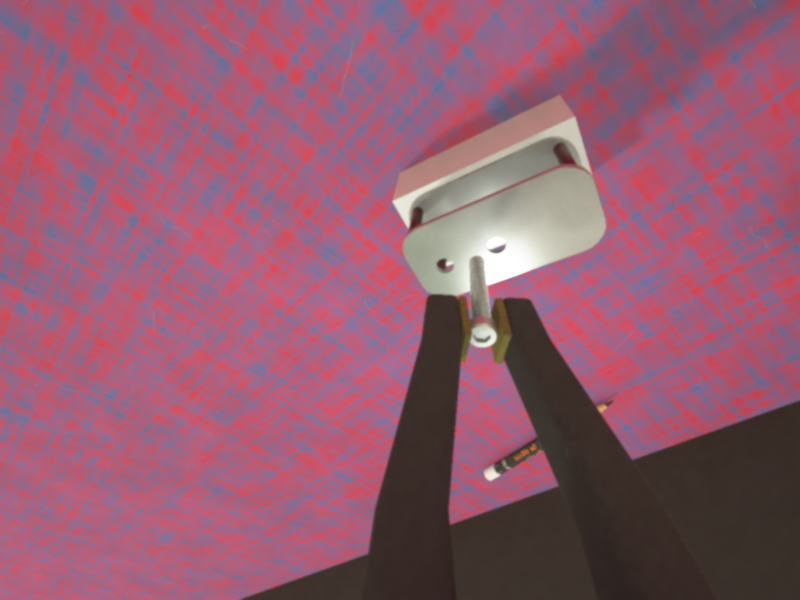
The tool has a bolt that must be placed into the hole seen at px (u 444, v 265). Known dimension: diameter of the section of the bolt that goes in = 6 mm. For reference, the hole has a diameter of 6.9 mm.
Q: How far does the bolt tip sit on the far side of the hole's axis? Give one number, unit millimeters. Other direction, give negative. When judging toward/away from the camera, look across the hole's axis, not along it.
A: -3.6

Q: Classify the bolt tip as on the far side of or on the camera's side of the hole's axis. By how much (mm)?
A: 3.6 mm to the camera's side

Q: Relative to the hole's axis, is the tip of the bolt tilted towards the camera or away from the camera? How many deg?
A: 2° away

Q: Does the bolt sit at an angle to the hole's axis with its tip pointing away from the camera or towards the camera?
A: Away

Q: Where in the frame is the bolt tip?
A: (476, 261)

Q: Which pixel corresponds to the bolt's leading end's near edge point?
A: (476, 255)

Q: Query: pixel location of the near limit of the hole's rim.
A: (444, 258)

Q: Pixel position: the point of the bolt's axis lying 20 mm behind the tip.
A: (479, 293)

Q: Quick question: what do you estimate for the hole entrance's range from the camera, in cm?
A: 16.8 cm

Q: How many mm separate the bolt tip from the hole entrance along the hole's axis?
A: 3.1 mm

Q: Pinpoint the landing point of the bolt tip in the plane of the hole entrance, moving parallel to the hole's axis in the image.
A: (476, 257)

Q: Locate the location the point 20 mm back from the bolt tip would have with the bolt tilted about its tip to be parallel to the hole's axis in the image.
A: (478, 295)
